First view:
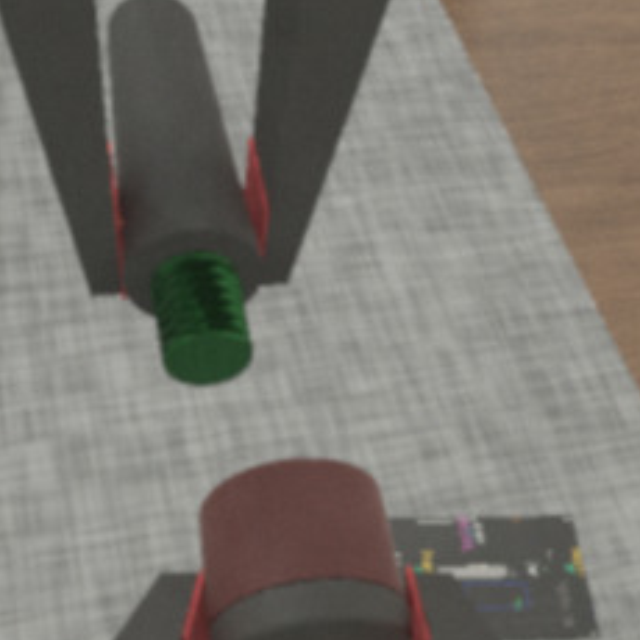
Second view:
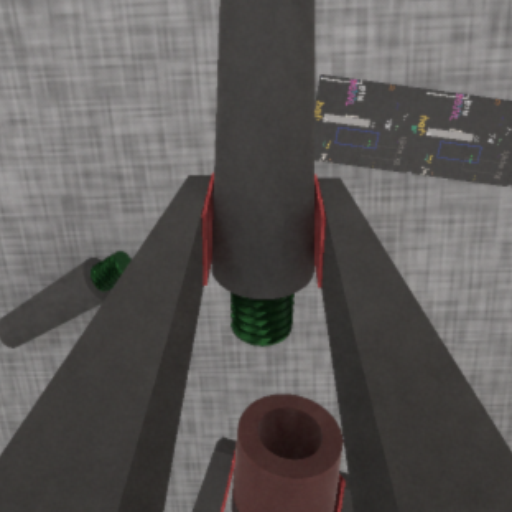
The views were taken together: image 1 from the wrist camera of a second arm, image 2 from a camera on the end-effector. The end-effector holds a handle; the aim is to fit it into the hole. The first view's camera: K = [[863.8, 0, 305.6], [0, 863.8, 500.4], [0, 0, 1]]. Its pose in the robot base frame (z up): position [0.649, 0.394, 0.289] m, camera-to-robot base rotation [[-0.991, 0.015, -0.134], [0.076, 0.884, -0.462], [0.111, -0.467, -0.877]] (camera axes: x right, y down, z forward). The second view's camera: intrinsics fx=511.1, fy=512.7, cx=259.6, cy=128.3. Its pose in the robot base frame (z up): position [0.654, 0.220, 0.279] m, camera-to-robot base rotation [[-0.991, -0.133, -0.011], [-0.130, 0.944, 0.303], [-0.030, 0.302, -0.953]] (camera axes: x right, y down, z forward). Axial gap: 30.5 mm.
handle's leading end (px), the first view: [208, 362]
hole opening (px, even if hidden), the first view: [291, 511]
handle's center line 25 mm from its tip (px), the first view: [189, 246]
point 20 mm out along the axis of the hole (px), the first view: [275, 407]
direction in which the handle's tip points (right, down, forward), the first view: [0.19, 0.89, -0.41]
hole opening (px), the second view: [290, 431]
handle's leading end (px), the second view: [261, 325]
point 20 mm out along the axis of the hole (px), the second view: [297, 365]
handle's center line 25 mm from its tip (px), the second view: [263, 238]
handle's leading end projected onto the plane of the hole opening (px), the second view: [252, 428]
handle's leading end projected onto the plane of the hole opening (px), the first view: [224, 516]
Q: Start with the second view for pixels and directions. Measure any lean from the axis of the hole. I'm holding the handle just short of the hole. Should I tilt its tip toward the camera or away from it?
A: Toward the camera.
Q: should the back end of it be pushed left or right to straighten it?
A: right
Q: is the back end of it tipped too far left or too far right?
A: left
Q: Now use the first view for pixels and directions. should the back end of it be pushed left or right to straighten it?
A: right
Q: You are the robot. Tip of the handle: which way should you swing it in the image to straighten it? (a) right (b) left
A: b
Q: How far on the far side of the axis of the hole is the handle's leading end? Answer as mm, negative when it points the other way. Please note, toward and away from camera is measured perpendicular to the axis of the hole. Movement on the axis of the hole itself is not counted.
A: -1
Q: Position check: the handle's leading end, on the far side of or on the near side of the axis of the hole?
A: near side
